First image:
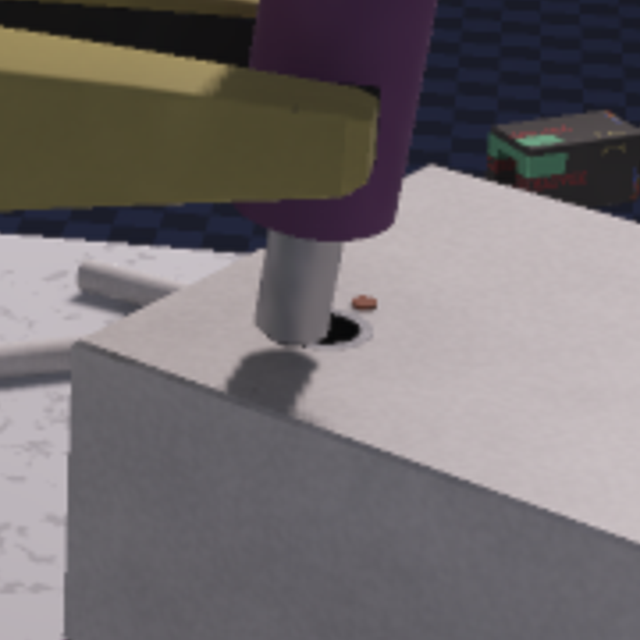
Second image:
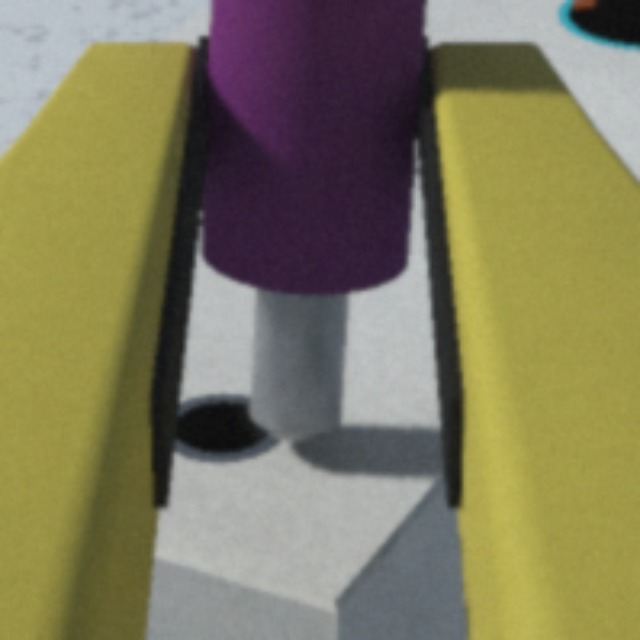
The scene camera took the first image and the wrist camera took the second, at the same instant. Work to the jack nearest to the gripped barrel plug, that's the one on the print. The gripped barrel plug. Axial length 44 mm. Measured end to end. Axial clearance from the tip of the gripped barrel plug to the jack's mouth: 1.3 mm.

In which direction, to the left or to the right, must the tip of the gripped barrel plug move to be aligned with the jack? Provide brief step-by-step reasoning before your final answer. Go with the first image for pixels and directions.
Tip at (289, 334), jack at (321, 328)
Gap along the axis ≈ 1.3 mm
Pushed straight in, it lands at (288, 349)
Its miss has a component of 32.1 px to the left
Scale that way ≈ 13.52 px/mm
Offset = 32.1 / 13.52 = 2.4 mm
Final answer: right

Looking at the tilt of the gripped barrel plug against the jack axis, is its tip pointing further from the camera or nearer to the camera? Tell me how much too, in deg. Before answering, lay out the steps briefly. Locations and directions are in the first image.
Tip at (289, 334)
20 mm back along its center line: (331, 90)
If it were straight, that would be at (305, 80)
The difference has a component of 6.1 px nearer to the camera
At about 4.7 px/mm, that's 6.1 / 4.7 = 1.3 mm
Its rear end leans asin(1.3 / 20) = 4° that way, so its tip points further from the camera
Final answer: further, 4°

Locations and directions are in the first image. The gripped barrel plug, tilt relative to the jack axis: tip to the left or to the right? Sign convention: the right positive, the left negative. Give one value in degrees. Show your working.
Tip at (289, 334)
20 mm back along its center line: (331, 90)
If it were straight, that would be at (305, 80)
The difference has a component of 26.8 px to the right
At about 14.27 px/mm, that's 26.8 / 14.27 = 1.9 mm
Its rear end leans asin(1.9 / 20) = 5° that way, so its tip points to the left
Final answer: -5

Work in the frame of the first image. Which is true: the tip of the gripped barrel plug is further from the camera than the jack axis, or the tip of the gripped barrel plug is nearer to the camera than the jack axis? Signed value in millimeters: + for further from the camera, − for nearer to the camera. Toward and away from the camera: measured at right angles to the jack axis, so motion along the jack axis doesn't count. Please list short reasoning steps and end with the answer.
The first image: tip at (289, 334), jack at (321, 328)
The second image: tip at (295, 427), jack at (222, 427)
Let g be the gap along the axis, d the offset away from the first image's camera, and s the offset to the right in the first image
s ≈ -2.4 mm
In the first image it looks -0.6 mm out along the axis: 0.91 g + 0.41 d = -0.6
In the second image it looks 4.3 mm across the axis (right is positive): -1.0 d - 0.05 s = 4.3
Solving: g = 1.2 mm, d = -4.2 mm
Final answer: -4.2
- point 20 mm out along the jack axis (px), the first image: (339, 79)
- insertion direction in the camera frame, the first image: [0.01, 0.91, 0.40]
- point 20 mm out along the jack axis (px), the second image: (215, 124)
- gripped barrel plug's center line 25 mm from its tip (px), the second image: (317, 21)
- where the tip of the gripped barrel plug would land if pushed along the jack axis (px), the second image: (295, 445)

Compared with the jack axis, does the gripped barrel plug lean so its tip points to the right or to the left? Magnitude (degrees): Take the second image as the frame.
left, 3°
